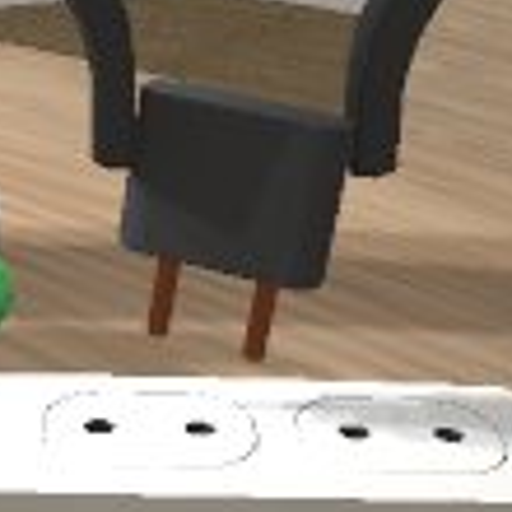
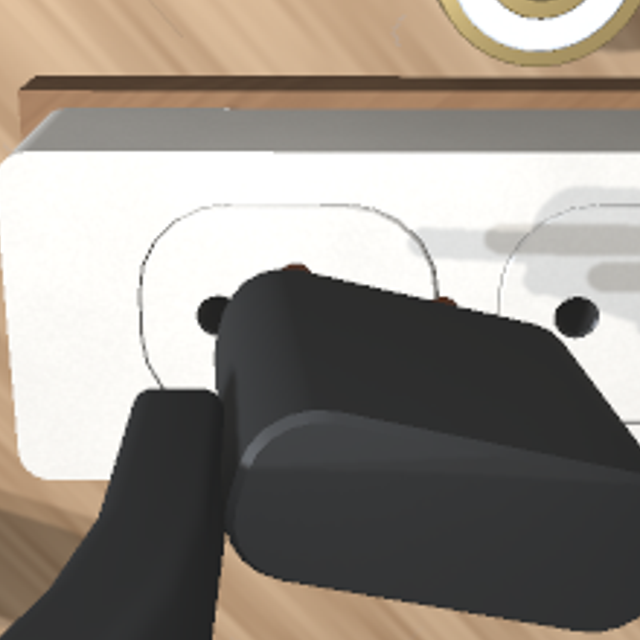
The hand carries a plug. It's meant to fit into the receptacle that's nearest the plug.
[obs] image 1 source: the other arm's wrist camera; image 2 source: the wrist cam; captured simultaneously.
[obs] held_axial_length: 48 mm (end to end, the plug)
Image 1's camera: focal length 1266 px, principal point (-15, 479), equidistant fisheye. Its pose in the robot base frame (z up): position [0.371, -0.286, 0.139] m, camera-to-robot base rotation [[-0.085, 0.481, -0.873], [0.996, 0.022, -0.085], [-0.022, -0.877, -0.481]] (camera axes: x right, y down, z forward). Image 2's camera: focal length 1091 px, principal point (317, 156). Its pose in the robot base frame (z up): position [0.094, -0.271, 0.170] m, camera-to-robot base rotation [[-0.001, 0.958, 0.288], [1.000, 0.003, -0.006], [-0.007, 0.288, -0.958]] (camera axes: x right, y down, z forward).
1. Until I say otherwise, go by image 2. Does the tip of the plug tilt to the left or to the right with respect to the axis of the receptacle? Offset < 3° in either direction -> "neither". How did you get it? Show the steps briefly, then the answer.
Tip at (368, 294)
30 mm back along its center line: (420, 420)
If it were straight, that would be at (380, 422)
The difference has a component of 39.5 px to the right
At about 10.39 px/mm, that's 39.5 / 10.39 = 3.8 mm
Its tail end leans asin(3.8 / 30) = 7° that way, so its tip points to the left
Answer: left

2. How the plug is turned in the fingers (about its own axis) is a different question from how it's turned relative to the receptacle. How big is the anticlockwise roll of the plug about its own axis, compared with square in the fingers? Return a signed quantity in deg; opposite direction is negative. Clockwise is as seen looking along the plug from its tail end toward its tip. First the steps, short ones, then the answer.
Across its tip, its midline runs from (278, 274) to (456, 314)
Square in the fingers, that would run from (274, 299) to (461, 290)
So it's rolled about 16° clockwise
Answer: -16

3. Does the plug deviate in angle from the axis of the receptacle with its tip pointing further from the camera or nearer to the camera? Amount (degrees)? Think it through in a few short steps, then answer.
Tip at (368, 294)
30 mm back along its center line: (420, 420)
If it were straight, that would be at (380, 422)
The difference has a component of 0.7 px nearer to the camera
At about 9.22 px/mm, that's 0.7 / 9.22 = 0.1 mm
Its tail end leans asin(0.1 / 30) = 0° that way
Answer: 0°

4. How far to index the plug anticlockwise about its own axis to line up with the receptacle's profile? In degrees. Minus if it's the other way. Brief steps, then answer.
Across its tip, its midline runs from (278, 274) to (456, 314)
Matched to the receptacle, that would run from (274, 299) to (461, 290)
So it's rolled about 16° clockwise
Answer: 16

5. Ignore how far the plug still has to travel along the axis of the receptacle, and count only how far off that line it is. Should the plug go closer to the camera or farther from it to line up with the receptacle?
Farther

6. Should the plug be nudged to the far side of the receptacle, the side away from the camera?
Yes

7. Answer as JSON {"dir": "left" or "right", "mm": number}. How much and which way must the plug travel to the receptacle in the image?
{"dir": "left", "mm": 10.4}

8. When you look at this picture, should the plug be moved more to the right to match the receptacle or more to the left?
left

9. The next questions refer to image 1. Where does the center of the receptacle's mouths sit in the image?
(149, 427)

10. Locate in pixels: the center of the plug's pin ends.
(204, 346)

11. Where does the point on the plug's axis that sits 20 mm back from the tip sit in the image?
(223, 247)

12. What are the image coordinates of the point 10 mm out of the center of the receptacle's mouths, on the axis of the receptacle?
(151, 378)

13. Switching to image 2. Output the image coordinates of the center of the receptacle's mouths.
(288, 316)

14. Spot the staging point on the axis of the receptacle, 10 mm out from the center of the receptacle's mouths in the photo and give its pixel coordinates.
(286, 350)

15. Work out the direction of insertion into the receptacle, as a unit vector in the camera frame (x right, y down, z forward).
[0.01, -0.29, 0.96]

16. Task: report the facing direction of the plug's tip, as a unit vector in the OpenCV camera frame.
[-0.12, -0.28, 0.95]

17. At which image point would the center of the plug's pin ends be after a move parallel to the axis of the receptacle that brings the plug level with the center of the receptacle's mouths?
(365, 255)

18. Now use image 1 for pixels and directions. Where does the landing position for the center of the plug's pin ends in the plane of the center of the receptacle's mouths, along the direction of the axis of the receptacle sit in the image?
(201, 407)

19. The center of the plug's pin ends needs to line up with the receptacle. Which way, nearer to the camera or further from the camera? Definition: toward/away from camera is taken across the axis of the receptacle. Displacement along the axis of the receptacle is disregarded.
nearer

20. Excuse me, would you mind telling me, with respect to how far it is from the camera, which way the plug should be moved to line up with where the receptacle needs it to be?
Nearer the camera
